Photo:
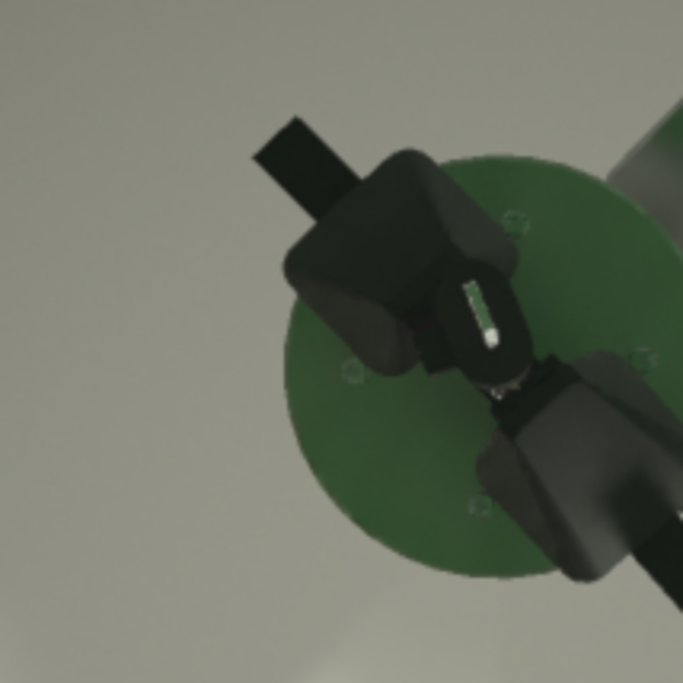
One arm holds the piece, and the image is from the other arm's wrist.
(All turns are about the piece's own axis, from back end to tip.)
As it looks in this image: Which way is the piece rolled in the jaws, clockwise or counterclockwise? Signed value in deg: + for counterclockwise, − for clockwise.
-21
